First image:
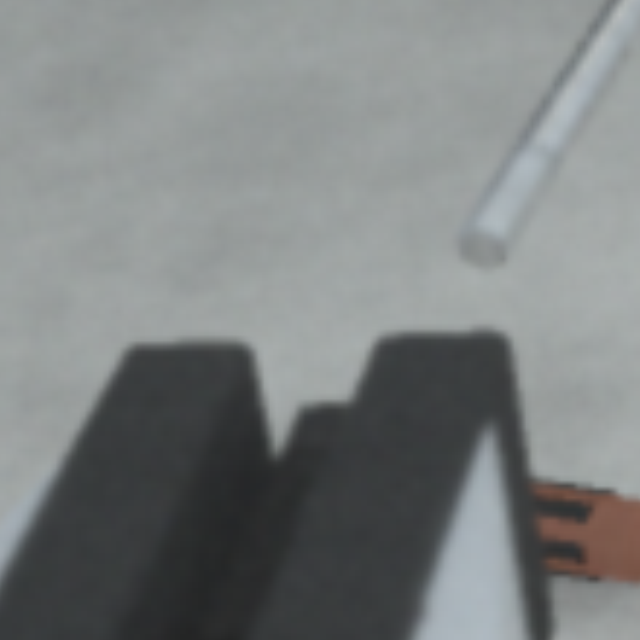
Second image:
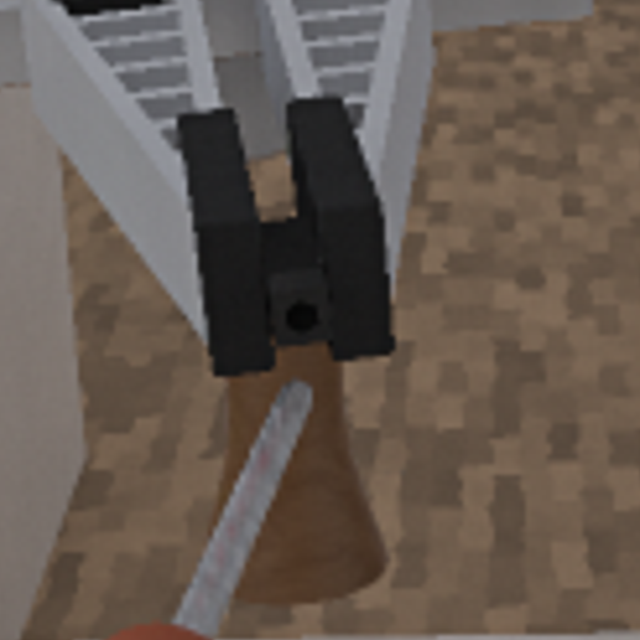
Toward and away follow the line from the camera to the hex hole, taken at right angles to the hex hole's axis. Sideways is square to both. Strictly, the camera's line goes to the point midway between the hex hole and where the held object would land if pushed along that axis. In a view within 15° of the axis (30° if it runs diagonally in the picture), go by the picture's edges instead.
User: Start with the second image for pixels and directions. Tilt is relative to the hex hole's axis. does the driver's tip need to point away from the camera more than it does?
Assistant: no
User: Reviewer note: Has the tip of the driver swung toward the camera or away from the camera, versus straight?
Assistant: The tip has swung 10° away from the camera.
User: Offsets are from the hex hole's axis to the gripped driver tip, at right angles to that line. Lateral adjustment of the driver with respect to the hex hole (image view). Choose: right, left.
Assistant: Right
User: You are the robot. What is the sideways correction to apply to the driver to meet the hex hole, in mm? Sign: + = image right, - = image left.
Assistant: +2.6 mm
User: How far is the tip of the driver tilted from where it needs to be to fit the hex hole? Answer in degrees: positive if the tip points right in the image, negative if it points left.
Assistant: +11°
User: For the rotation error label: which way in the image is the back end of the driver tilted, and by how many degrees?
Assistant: Left, 11°
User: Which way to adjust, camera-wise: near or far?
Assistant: Far.
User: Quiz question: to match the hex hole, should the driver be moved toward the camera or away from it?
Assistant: Away from it
